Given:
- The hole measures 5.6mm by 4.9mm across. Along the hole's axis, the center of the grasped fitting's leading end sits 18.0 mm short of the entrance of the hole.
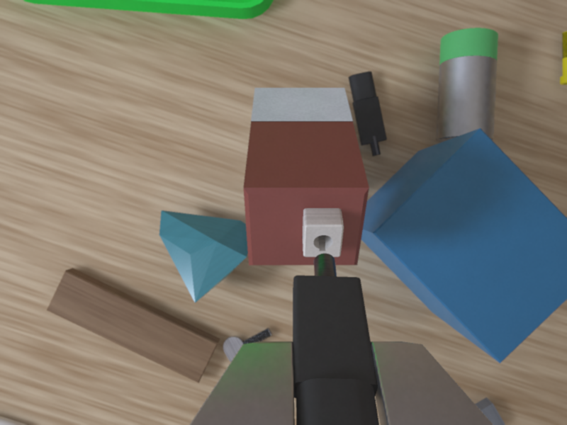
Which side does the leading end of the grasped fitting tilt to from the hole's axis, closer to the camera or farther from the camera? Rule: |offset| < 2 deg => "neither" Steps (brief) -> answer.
Leading end at (324, 260)
30 mm back along its center line: (335, 398)
If it were straight, that would be at (337, 400)
The difference has a component of 2.3 px closer to the camera
At about 3.26 px/mm, that's 2.3 / 3.26 = 0.7 mm
Its rear end leans asin(0.7 / 30) = 1° that way, so its leading end points farther from the camera
So: neither

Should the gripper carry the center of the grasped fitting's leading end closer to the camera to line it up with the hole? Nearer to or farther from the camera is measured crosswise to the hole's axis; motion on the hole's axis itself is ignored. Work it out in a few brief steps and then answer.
Leading end at (324, 260), hole at (323, 242)
Gap along the axis ≈ 18.0 mm
Pushed straight in, it lands at (319, 205)
Its miss has a component of 36.7 px closer to the camera
Scale that way ≈ 3.05 px/mm
Offset = 36.7 / 3.05 = 12.0 mm
So: no

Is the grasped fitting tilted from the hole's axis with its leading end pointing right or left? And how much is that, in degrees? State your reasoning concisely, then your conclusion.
Leading end at (324, 260)
30 mm back along its center line: (335, 398)
If it were straight, that would be at (337, 400)
The difference has a component of 2.3 px left
At about 6.52 px/mm, that's 2.3 / 6.52 = 0.4 mm
Its rear end leans asin(0.4 / 30) = 1° that way, so its leading end points right
So: right, 1 deg
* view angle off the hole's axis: 44 deg
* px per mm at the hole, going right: 4.0
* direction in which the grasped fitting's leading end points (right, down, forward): [0.01, -0.62, 0.78]
